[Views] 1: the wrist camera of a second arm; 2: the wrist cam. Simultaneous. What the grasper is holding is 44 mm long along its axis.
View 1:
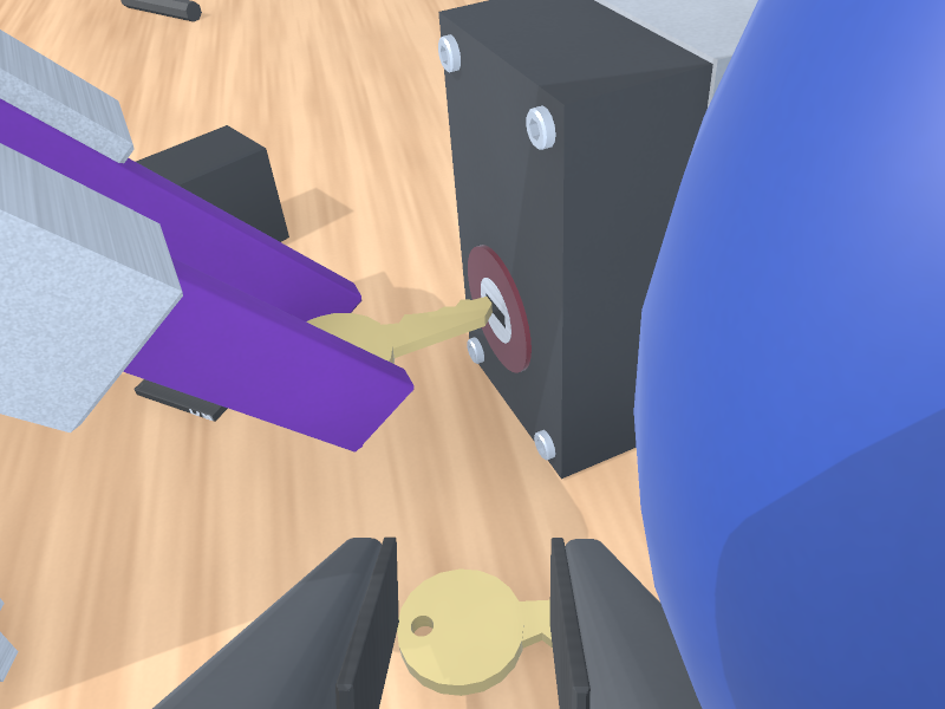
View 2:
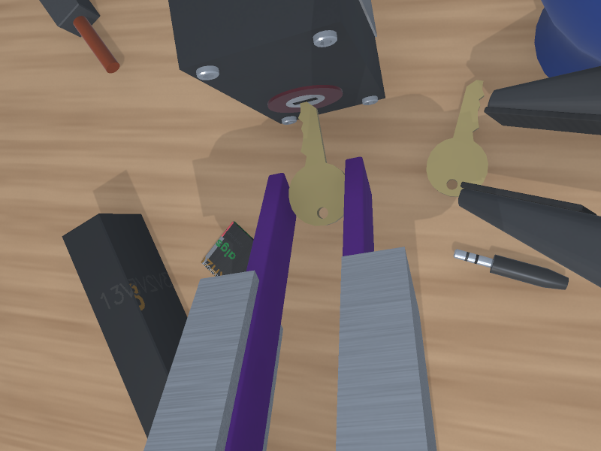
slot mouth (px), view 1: (495, 310)
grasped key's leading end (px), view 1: (489, 304)
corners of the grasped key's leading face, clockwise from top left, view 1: (486, 296), (492, 303), (492, 312), (487, 306)
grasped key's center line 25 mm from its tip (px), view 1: (374, 344)
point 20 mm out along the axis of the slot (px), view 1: (405, 341)
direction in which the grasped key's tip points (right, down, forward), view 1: [0.90, -0.33, 0.29]
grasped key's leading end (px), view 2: (304, 103)
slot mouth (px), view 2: (305, 101)
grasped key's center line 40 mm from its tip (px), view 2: (323, 214)
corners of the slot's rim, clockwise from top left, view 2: (292, 103), (315, 97), (318, 99), (295, 105)
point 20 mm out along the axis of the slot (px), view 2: (314, 155)
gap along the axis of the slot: 1.3 mm
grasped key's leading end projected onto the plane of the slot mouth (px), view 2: (303, 99)
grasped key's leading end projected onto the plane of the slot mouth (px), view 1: (495, 302)
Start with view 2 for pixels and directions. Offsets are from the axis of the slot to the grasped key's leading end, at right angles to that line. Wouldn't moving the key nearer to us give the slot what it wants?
No
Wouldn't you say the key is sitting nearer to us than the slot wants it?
Yes
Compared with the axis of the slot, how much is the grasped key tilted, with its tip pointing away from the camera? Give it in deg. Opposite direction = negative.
0
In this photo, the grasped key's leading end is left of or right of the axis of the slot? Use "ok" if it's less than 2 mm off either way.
ok
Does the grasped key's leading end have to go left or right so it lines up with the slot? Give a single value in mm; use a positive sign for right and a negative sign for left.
0.5
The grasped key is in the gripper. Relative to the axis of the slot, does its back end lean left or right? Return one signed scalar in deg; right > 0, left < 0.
0
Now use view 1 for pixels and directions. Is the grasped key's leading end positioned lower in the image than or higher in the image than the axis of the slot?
higher
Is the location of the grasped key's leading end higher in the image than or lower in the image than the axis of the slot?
higher
